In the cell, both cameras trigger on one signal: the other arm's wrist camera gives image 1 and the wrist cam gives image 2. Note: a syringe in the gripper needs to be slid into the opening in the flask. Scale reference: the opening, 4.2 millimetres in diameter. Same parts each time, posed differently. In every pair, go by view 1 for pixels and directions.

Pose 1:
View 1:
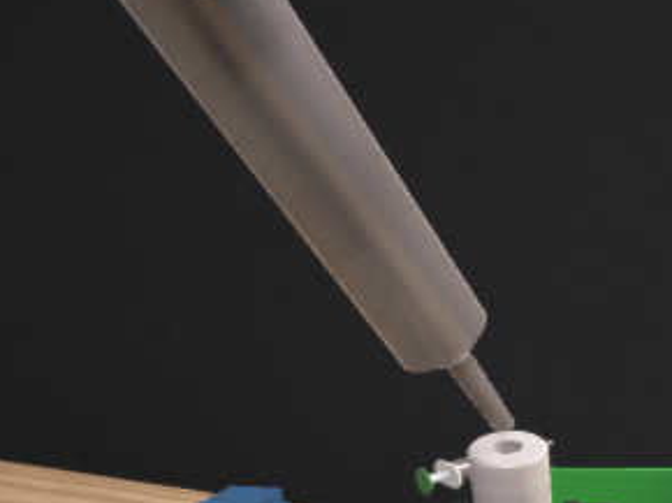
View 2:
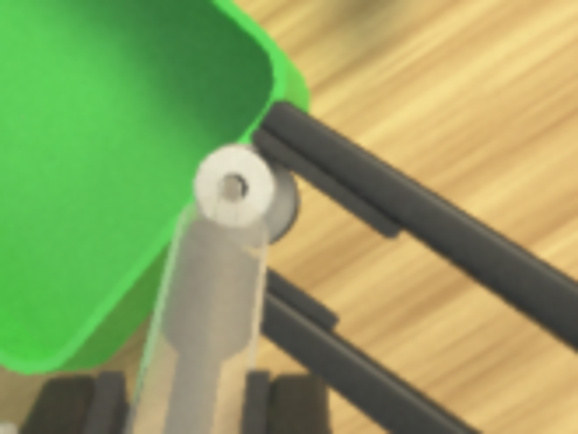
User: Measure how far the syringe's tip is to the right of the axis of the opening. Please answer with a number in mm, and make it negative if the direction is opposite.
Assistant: 0.0
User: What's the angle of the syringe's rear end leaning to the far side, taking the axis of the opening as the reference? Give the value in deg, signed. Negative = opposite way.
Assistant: -12.8
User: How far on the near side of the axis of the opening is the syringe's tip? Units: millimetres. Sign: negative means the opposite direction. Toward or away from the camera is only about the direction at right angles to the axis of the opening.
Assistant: 0.0

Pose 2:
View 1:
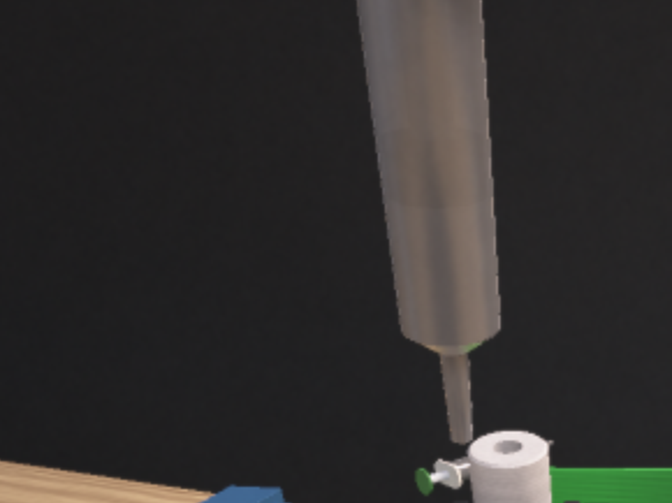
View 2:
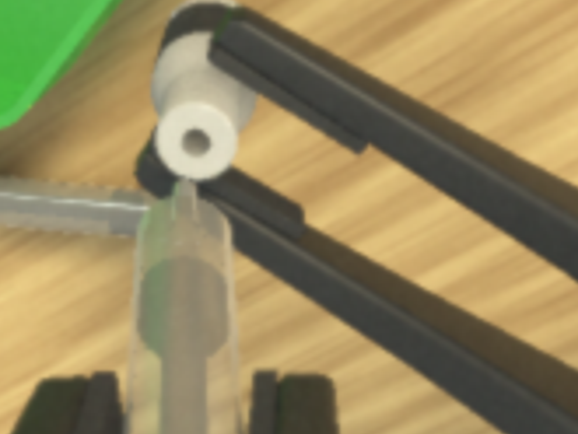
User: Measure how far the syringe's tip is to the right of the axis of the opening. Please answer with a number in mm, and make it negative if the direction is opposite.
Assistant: -5.9
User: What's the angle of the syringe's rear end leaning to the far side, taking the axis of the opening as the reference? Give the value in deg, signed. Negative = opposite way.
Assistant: -3.6
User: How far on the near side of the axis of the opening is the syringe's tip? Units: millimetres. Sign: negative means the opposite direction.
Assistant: 0.6

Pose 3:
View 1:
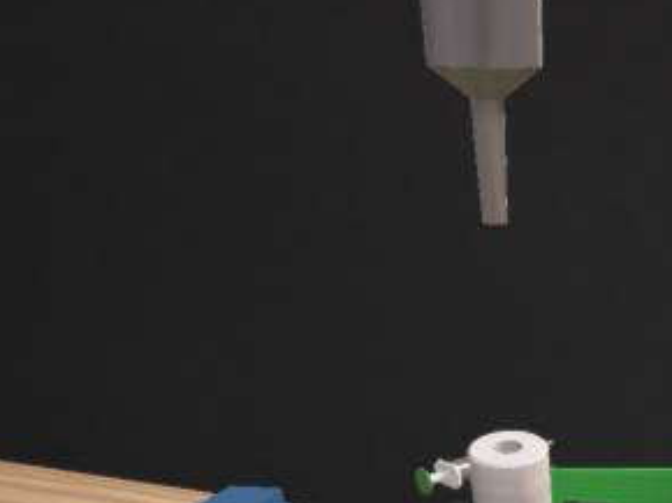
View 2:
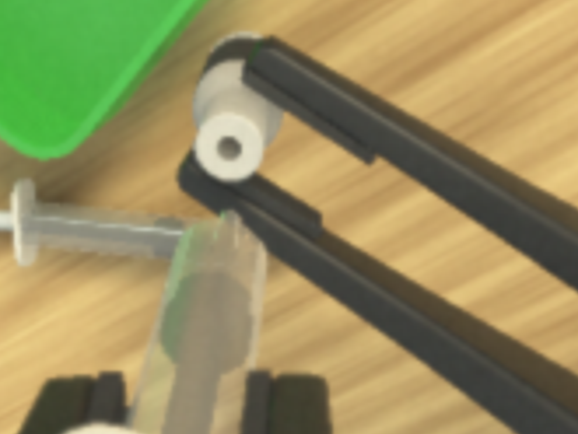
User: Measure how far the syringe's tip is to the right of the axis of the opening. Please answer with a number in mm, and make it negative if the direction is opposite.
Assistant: 1.0
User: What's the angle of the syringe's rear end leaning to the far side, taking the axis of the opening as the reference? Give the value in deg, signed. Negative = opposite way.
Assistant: 0.3
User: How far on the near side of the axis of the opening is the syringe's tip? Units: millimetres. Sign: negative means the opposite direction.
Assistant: 2.2

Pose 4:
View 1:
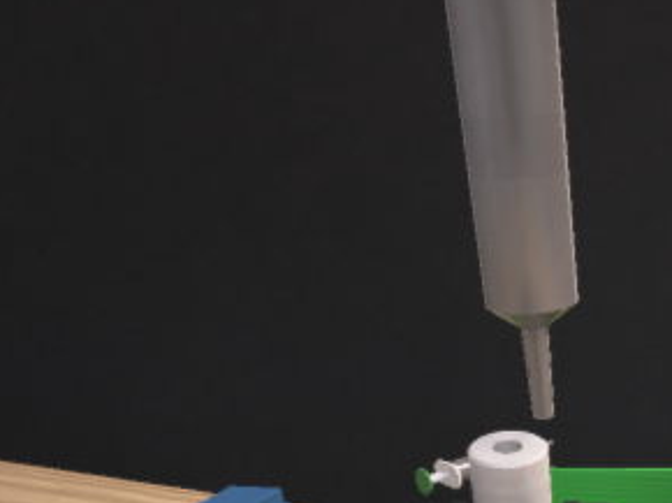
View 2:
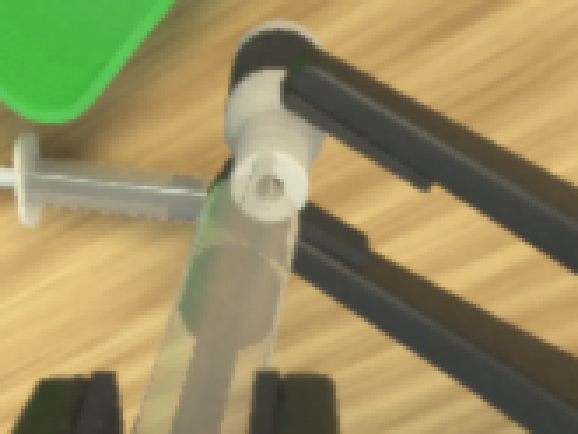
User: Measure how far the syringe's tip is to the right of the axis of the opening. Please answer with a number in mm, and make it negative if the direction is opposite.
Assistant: 5.3
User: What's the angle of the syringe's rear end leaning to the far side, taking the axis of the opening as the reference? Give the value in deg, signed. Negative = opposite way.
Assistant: 3.9
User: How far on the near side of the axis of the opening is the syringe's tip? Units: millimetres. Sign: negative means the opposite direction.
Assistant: -2.7

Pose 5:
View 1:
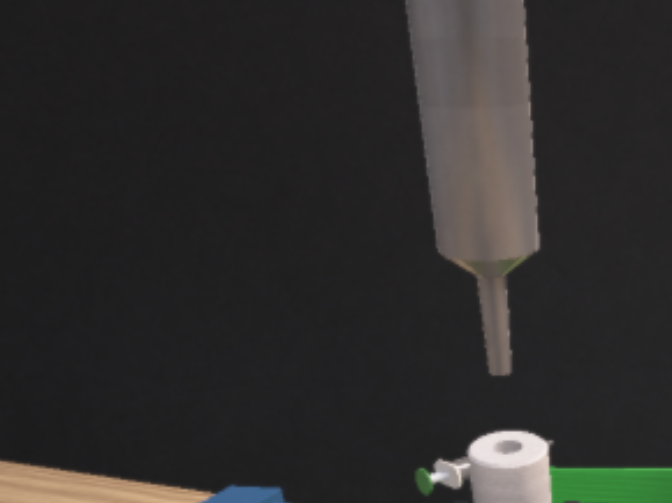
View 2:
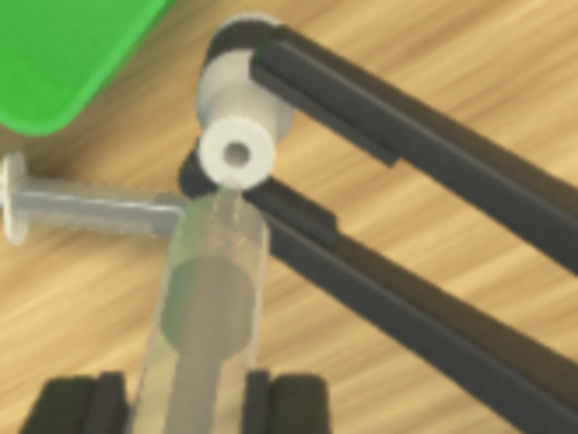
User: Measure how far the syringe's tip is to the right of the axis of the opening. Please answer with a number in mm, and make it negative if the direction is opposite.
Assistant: 0.0
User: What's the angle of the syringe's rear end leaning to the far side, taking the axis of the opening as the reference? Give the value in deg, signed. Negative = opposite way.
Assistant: 0.0
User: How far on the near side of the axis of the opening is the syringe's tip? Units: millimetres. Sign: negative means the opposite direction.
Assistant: 0.0
